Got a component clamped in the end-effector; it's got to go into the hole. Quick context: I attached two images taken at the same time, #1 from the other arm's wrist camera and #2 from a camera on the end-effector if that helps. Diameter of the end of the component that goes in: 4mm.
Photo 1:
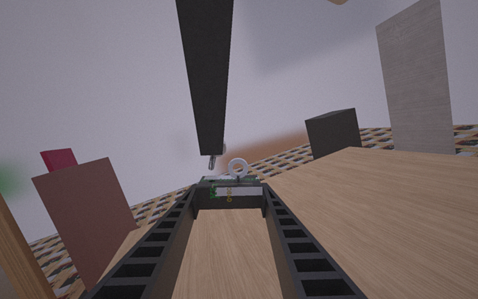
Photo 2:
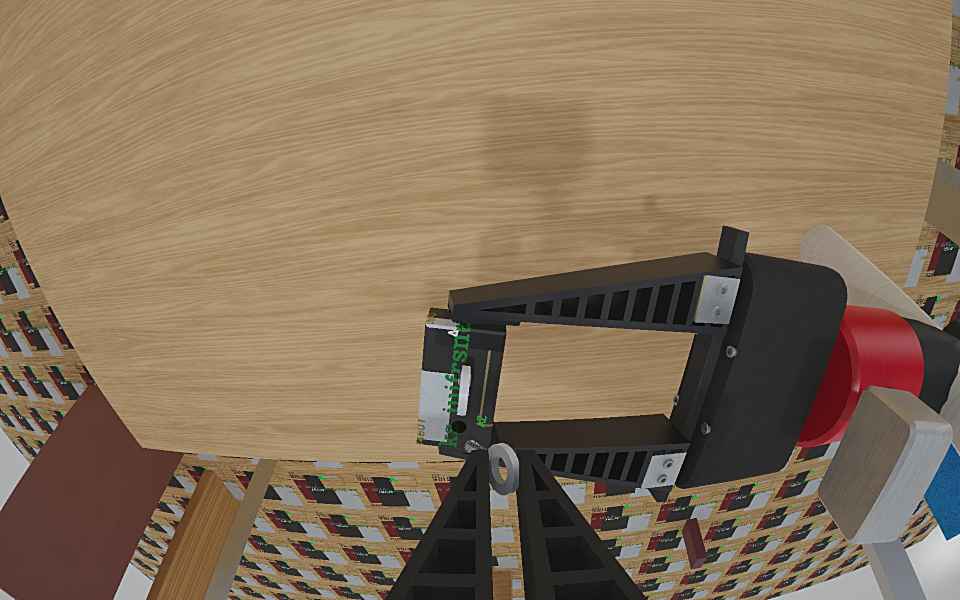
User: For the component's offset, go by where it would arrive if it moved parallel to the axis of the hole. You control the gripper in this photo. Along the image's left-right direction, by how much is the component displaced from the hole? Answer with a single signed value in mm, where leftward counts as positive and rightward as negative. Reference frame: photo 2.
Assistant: -3.8 mm

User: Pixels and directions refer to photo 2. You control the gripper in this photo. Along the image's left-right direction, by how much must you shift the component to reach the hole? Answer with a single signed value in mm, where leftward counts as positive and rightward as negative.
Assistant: +3.8 mm

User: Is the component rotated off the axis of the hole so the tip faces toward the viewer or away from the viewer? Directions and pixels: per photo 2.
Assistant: Away

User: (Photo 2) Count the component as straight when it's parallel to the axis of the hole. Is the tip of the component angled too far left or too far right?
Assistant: Too far left
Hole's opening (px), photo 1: [211, 181]
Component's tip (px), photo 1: [211, 168]
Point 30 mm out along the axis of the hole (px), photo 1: [210, 139]
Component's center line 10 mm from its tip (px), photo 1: [213, 157]
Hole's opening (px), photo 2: [458, 426]
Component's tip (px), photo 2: [470, 445]
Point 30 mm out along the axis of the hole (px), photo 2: [454, 486]
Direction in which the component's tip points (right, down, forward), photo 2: [-0.50, -0.10, 0.86]
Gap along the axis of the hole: 10.3 mm
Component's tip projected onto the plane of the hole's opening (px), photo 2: [470, 427]
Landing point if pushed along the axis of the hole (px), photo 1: [211, 182]

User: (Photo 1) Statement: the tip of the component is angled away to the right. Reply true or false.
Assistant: false

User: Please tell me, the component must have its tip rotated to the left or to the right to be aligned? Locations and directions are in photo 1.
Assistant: To the right.
